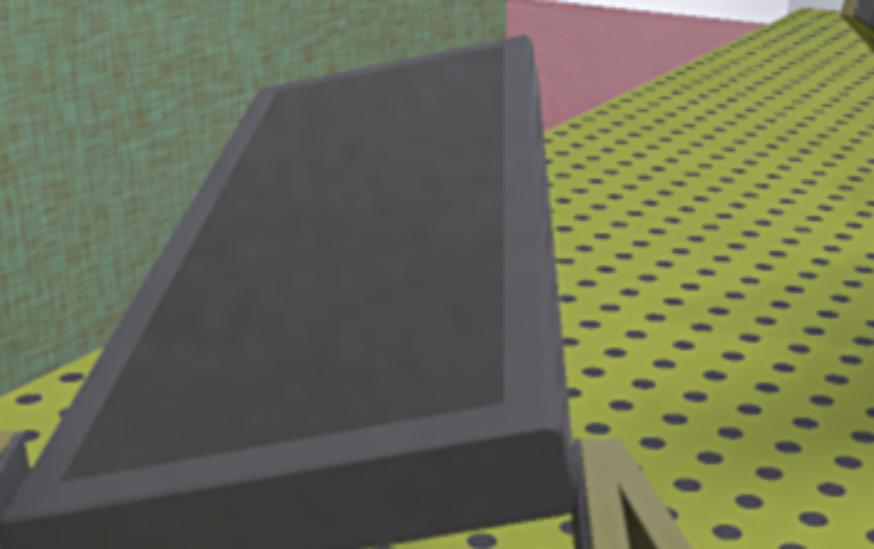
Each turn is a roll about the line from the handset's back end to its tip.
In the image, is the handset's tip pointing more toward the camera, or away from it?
Away
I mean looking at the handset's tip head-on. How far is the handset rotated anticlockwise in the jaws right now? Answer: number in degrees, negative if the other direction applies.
-12
